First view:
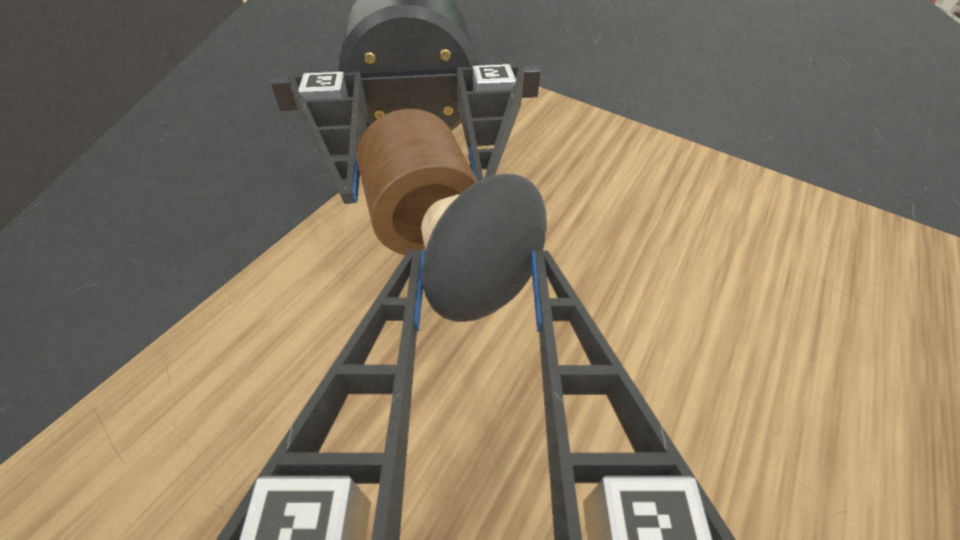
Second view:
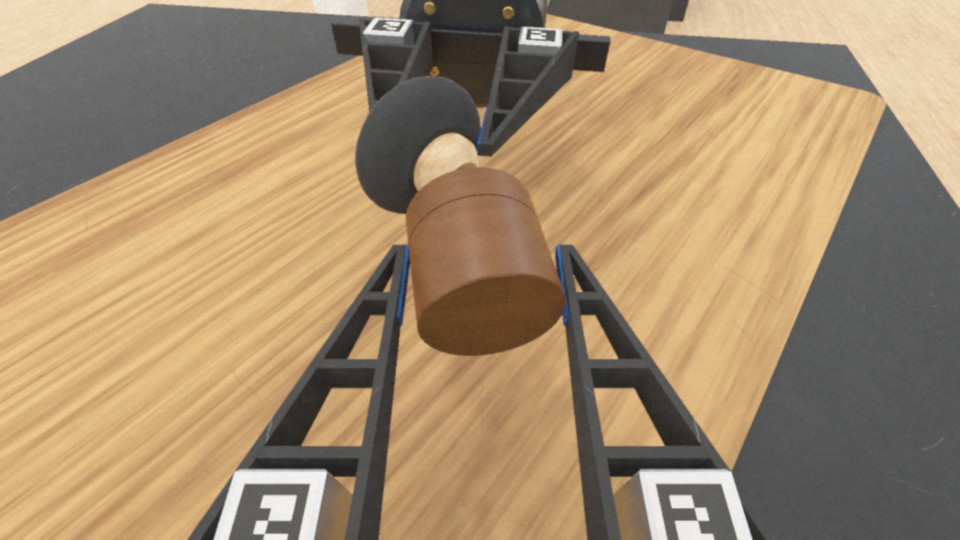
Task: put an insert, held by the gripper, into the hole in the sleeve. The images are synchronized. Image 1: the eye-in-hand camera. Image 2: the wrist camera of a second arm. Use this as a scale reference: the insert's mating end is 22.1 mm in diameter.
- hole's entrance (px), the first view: (430, 215)
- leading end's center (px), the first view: (437, 218)
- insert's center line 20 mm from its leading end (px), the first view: (485, 249)
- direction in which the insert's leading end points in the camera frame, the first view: [-0.75, -0.49, 0.43]
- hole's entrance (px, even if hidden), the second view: (469, 216)
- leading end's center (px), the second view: (462, 181)
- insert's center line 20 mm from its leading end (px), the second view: (423, 151)
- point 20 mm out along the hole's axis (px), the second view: (459, 173)
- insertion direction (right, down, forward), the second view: [0.18, 0.79, -0.59]
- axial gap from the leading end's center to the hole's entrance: 9.0 mm
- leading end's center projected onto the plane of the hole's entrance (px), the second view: (467, 202)
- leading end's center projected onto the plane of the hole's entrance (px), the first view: (430, 201)

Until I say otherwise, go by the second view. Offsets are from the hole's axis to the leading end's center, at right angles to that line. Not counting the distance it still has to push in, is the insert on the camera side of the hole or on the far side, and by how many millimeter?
On the camera side, 5.9 mm.
